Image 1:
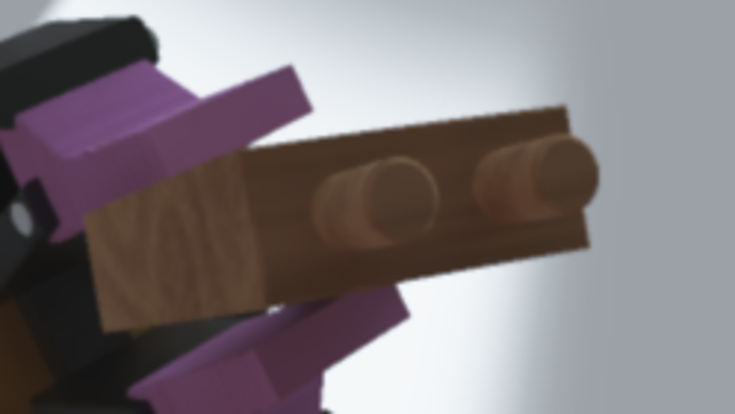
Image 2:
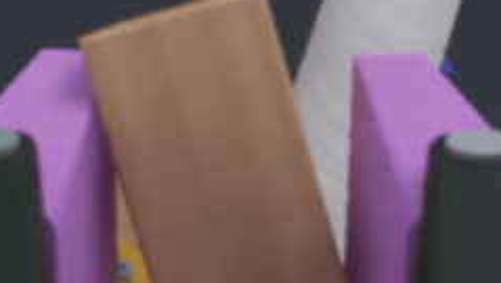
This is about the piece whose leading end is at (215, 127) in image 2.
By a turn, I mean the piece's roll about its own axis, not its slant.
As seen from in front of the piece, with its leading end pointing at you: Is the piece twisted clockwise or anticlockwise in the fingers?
Clockwise
